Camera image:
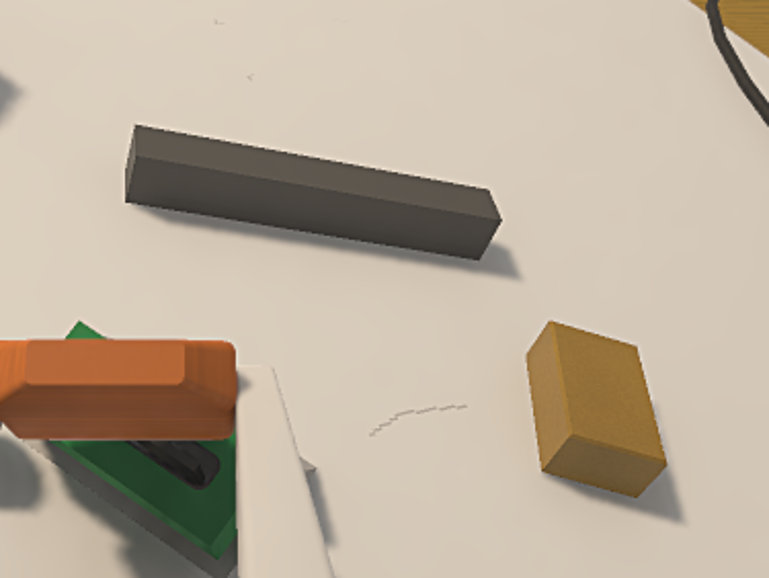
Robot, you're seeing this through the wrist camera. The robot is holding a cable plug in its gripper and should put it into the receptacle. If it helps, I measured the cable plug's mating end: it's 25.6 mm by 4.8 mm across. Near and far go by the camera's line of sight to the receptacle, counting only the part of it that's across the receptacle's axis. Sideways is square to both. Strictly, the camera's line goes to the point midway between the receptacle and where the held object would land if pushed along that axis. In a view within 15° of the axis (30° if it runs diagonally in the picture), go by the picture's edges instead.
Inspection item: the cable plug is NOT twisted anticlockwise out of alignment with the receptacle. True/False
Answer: False

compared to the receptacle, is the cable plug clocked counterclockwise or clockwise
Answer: counterclockwise

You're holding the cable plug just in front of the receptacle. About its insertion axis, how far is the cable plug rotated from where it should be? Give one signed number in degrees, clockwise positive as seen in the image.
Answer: -36°

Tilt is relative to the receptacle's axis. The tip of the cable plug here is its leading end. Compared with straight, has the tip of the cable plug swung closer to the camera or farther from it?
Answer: farther

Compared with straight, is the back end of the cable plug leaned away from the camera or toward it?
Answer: Toward the camera

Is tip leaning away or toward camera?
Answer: away

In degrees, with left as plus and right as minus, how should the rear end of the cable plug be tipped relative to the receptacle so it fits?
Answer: +2°

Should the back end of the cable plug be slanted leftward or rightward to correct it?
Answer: It should be slanted leftward.

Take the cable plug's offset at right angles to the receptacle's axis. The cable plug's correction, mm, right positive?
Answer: 1.2 mm

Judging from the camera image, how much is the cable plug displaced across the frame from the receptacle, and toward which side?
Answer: 1.2 mm toward the left

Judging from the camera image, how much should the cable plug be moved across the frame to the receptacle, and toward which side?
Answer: 1.2 mm toward the right
